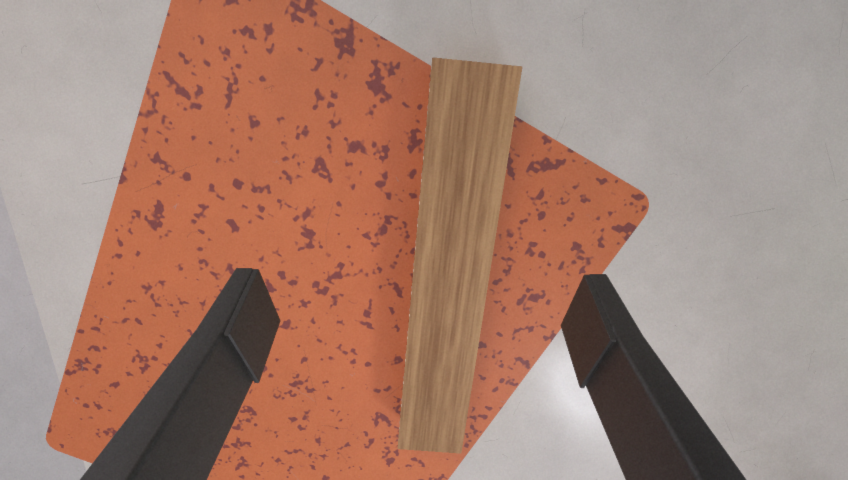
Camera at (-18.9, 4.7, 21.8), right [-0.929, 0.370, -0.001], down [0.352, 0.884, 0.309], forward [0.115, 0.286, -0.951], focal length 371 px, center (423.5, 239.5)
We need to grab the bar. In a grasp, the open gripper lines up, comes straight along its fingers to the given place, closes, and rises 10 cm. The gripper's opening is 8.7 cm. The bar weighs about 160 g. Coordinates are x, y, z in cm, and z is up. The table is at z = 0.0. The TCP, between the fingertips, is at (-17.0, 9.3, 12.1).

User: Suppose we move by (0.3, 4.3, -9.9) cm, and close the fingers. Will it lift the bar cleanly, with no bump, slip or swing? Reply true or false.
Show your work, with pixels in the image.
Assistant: Open fingertips: (370, 281) and (520, 284)
Their height above the table: 2.1 cm
Way in: clear.
The fingers overlap it by 1.1 cm from their tips.
Width at the pads: 4.3 cm
Once gripped, the pads press on it about 5° from head-on.
Weight: about 160 g
Center of mass: (447, 280)
The pads can hold that.
Answer: true

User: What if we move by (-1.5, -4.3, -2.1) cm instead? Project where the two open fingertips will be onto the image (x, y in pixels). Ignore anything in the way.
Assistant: (273, 131) and (557, 136)

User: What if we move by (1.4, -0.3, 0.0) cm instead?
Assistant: (223, 303) and (521, 308)

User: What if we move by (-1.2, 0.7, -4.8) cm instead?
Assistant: (351, 248) and (560, 252)

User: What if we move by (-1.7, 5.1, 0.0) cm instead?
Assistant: (395, 410) and (663, 414)
